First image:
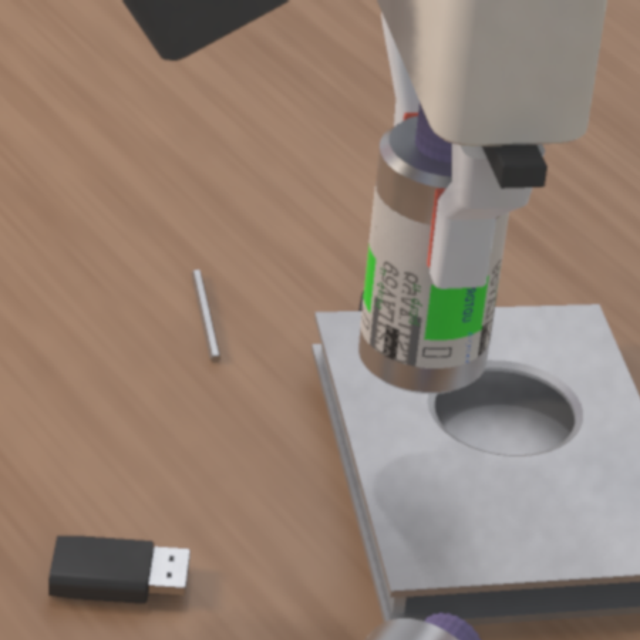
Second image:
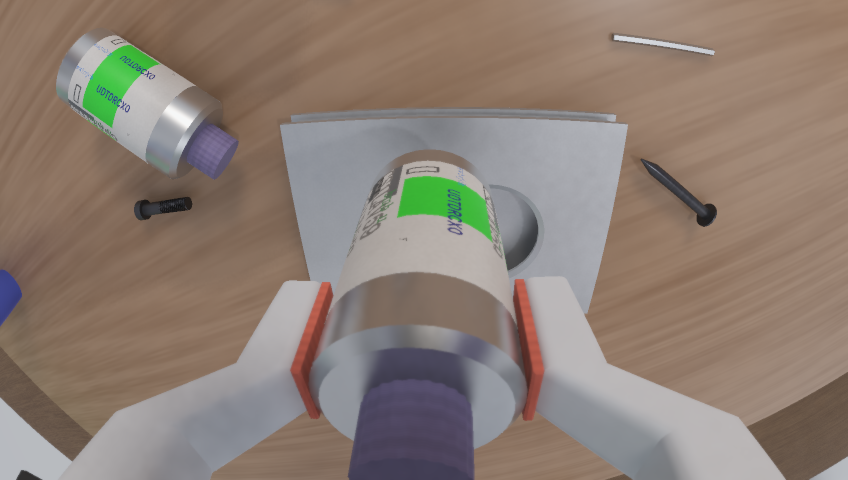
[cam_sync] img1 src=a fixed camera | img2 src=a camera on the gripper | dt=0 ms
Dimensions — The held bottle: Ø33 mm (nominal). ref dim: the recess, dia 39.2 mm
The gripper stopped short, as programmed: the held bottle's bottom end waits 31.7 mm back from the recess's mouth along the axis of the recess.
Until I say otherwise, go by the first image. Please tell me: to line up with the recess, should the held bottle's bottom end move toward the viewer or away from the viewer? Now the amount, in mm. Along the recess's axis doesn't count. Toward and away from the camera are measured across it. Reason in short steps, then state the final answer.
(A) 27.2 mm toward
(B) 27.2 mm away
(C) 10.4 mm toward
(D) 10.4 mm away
The first image: leading end at (422, 359), recess at (505, 407)
The second image: leading end at (430, 204), recess at (486, 237)
Let g be the gap along the axis, d the offset away from the first image's camera, and s the offset to the right in the first image
s ≈ -23.7 mm
In the first image it looks 8.7 mm out along the axis: 0.8 g + 0.6 d + 0.01 s = 8.7
In the second image it looks -13.5 mm across the axis (right is positive): 0.89 d - 0.45 s = -13.5
Solving: g = 31.5 mm, d = -27.2 mm
So: B

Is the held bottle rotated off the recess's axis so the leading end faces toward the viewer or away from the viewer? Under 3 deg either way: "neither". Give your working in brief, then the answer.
If it were straight, the held bottle would be seen about 54° from end-on
It's seen about 54° from end-on
Its tail end leans 54 - 54 = 0°
So: neither

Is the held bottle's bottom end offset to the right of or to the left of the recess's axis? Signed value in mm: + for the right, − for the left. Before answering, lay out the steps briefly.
Leading end at (422, 359), recess at (505, 407)
Gap along the axis ≈ 31.7 mm
Pushed straight in, it lands at (409, 455)
Its miss has a component of 88.1 px to the left
Scale that way ≈ 3.72 px/mm
Offset = 88.1 / 3.72 = 23.7 mm
So: -23.7
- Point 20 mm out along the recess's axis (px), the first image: (515, 348)
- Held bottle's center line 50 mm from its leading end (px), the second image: (421, 344)
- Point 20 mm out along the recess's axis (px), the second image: (491, 270)
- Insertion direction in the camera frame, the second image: [0.05, -0.54, 0.84]
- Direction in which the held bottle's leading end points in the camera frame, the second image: [0.05, -0.54, 0.84]
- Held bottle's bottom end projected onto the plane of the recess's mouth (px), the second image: (433, 160)
